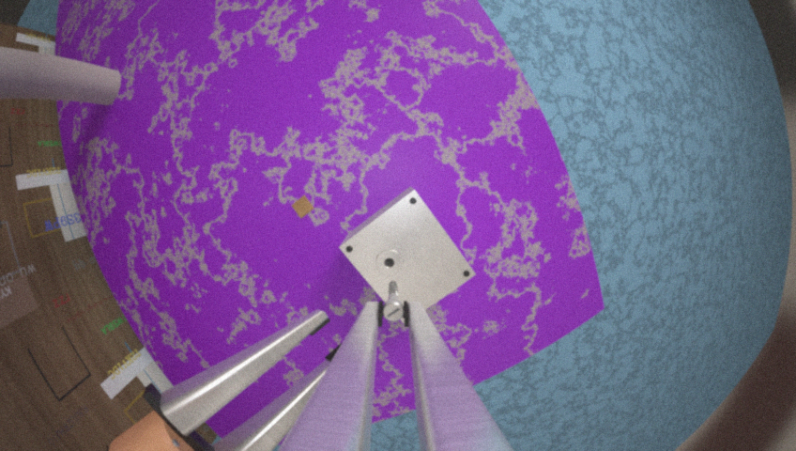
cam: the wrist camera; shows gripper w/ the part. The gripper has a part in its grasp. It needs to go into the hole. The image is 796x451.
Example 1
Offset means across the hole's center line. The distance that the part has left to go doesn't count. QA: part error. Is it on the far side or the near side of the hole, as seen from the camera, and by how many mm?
Far side, 7.2 mm

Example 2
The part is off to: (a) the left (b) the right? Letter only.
b
